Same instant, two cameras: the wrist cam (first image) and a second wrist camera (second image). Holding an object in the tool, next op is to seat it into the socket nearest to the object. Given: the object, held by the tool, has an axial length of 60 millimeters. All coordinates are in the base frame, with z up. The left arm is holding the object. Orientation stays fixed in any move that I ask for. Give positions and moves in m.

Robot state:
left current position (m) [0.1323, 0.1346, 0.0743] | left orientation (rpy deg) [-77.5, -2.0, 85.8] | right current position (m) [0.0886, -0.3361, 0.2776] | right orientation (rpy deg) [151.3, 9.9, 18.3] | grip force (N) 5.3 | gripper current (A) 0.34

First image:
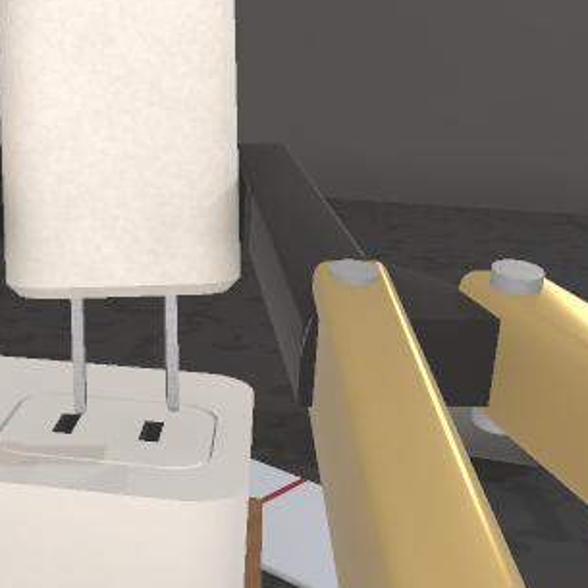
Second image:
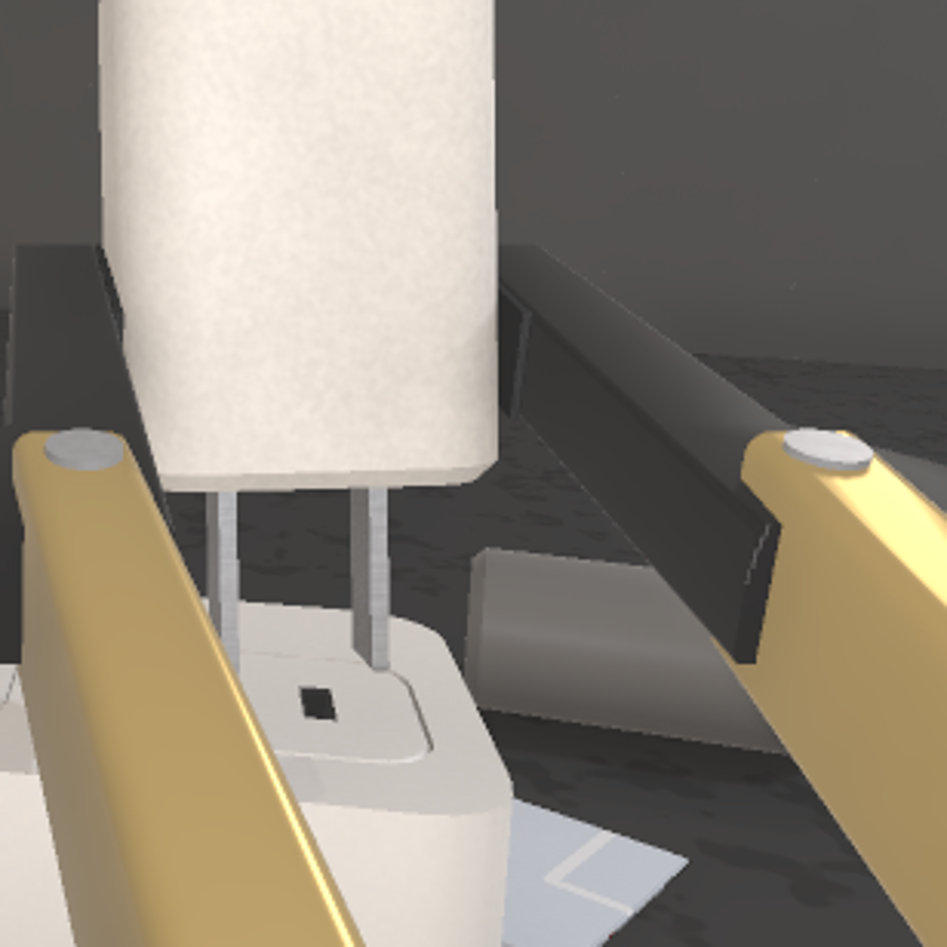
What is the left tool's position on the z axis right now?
0.0743 m
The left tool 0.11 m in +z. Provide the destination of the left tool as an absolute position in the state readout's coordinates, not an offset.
[0.1323, 0.1346, 0.1843]
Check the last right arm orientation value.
[151.3, 9.9, 18.3]
